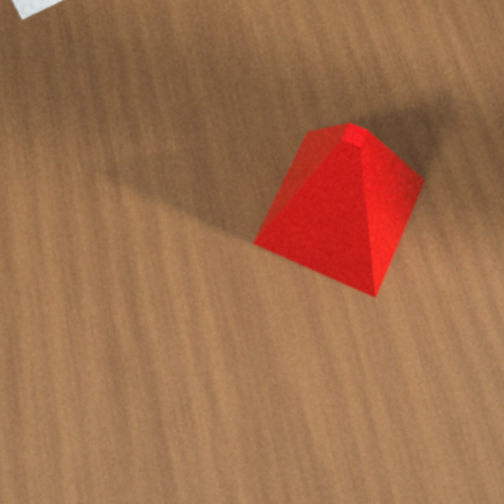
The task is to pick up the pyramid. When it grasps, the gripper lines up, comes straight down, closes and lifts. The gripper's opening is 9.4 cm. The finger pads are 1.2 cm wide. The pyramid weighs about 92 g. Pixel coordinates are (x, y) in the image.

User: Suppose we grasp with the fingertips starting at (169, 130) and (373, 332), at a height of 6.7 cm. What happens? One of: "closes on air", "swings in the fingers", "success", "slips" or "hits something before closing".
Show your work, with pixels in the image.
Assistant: Way in: clear.
Between the pads: nothing. They close 2.2 cm to the side of it.
Answer: closes on air
